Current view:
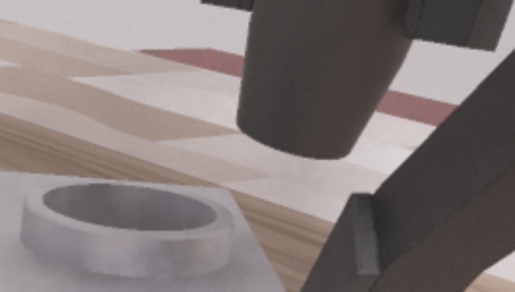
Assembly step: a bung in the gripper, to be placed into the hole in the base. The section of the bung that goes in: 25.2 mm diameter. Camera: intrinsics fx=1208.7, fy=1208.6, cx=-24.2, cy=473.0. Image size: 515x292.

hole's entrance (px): (129, 206)
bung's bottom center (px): (292, 135)
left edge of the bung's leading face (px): (235, 120)
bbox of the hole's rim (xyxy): [42, 183, 217, 231]
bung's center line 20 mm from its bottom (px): (335, 14)
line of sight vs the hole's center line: 76°
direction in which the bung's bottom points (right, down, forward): [-0.18, 0.79, 0.58]
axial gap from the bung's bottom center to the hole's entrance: 6 mm
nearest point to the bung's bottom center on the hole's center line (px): (134, 163)
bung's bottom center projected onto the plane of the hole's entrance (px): (285, 173)
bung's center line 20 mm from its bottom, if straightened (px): (316, 9)
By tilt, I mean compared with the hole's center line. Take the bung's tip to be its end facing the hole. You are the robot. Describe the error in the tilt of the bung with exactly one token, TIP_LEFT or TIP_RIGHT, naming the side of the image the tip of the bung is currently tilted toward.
TIP_LEFT
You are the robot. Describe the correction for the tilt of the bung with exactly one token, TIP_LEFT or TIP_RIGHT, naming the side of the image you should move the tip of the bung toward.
TIP_RIGHT
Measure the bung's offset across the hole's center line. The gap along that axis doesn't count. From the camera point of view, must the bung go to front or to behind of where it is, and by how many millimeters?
To front, 35 mm
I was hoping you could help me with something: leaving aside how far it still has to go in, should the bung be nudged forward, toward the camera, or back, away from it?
forward
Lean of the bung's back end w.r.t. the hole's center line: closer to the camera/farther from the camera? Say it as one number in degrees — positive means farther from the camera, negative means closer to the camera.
-7
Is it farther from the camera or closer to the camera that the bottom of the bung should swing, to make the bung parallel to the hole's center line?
closer
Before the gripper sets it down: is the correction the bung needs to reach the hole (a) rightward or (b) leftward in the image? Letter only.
b
